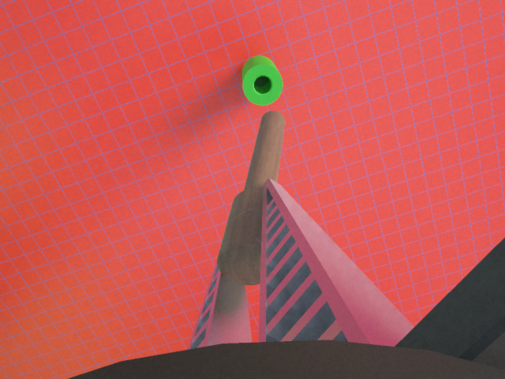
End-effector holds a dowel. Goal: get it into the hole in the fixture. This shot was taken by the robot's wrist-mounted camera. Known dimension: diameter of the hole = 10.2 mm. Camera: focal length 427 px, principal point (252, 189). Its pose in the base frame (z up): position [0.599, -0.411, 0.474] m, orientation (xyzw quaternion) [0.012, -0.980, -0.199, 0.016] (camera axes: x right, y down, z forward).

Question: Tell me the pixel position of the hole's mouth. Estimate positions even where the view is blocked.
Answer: (262, 85)
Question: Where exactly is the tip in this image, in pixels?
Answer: (273, 122)
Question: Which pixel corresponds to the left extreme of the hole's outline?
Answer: (253, 85)
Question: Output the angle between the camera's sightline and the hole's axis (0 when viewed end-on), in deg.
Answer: 9.8 degrees
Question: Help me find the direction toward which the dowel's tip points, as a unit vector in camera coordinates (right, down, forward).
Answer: [0.12, -0.56, 0.82]
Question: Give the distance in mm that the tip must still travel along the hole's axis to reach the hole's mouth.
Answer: Unclear from nearly end-on: roughly 77 to 104 mm. A side view would settle it.
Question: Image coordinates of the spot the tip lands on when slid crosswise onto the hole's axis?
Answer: (273, 121)
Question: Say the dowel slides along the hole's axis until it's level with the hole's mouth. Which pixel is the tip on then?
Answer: (262, 85)
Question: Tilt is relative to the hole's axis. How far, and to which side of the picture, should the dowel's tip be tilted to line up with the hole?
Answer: 8.6° to the left
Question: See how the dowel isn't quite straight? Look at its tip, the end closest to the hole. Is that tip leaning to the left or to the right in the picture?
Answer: Right
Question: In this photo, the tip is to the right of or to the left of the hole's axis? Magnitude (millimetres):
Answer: 0 mm
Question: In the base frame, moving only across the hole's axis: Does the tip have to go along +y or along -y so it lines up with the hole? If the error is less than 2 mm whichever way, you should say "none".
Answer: none
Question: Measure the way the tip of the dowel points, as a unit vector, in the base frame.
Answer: [-0.14, -0.20, -0.97]
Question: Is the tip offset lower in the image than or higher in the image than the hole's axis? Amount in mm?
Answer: 0 mm
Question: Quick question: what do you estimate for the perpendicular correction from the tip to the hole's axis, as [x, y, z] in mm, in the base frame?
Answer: [-0.1, -0.2, 0.0]
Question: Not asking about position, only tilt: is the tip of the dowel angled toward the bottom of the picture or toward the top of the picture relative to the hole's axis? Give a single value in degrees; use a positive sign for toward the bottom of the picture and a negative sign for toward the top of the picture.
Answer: -11.6
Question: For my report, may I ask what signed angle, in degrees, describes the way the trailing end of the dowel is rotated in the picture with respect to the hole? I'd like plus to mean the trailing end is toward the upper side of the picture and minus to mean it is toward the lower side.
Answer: -11.6°
